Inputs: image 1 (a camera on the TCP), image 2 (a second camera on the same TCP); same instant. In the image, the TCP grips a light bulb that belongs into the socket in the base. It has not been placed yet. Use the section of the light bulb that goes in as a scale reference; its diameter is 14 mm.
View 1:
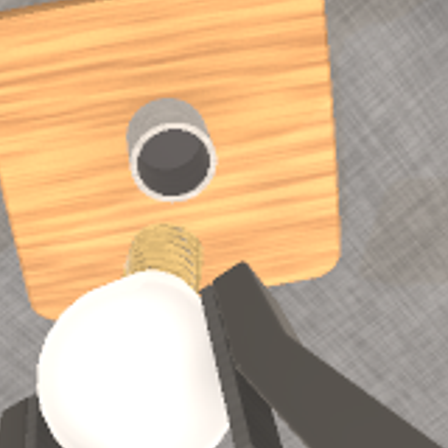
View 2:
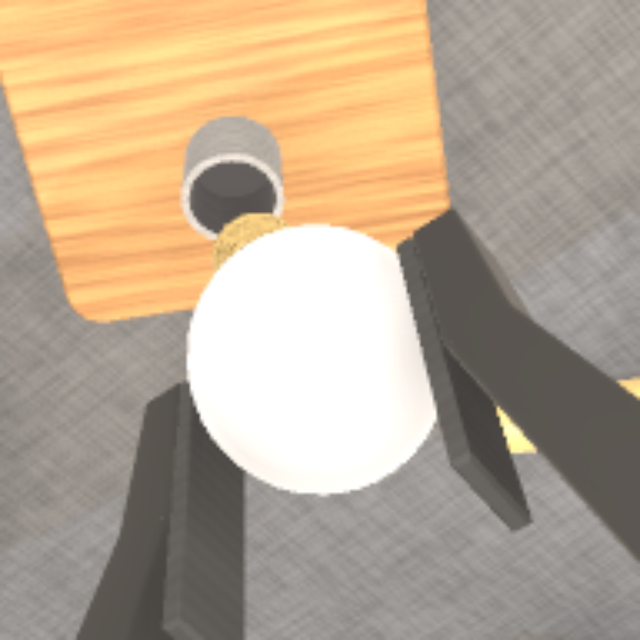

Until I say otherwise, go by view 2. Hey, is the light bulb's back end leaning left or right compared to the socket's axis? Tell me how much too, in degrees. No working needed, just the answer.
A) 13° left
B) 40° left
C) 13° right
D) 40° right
C

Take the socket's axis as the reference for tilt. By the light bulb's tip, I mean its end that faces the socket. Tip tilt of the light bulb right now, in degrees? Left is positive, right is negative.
+13°

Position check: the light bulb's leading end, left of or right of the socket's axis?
Right

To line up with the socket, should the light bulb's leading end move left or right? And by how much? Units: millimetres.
3.6 mm left

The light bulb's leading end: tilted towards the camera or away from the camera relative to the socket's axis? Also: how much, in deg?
10° away

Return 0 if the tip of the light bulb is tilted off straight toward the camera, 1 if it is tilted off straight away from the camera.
1

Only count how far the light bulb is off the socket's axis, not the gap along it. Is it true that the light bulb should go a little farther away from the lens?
Yes

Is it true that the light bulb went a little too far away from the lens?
No
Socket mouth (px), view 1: (173, 163)
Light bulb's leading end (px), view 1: (167, 250)
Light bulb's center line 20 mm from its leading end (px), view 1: (151, 325)
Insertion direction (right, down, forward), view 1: [0.00, -0.40, 0.92]
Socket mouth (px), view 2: (232, 199)
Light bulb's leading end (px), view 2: (255, 253)
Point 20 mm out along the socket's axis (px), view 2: (232, 263)
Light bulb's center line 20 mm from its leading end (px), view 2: (290, 311)
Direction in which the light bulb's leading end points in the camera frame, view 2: [-0.22, -0.23, 0.95]
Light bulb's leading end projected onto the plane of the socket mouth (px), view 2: (252, 169)
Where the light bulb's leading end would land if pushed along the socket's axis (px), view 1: (155, 188)

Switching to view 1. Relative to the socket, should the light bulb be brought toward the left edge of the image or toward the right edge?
It should be brought toward the right edge.

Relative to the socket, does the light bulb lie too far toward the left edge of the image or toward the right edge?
It lies too far toward the left edge.
